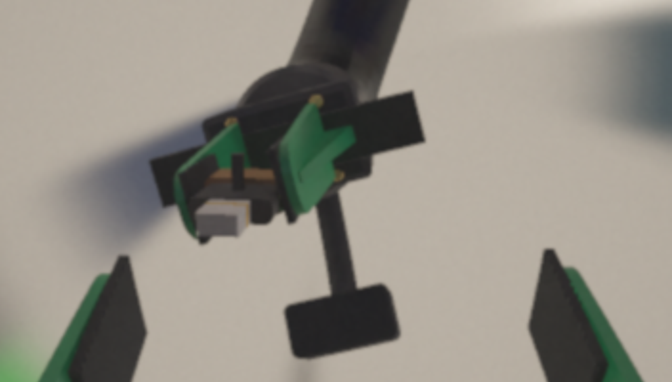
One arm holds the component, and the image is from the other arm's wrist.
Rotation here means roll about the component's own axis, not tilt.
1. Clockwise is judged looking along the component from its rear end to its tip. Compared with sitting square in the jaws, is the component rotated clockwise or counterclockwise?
counterclockwise
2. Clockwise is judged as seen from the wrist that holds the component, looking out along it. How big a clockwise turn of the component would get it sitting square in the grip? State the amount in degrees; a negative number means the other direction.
15
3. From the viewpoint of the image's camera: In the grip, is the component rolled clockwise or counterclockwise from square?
clockwise
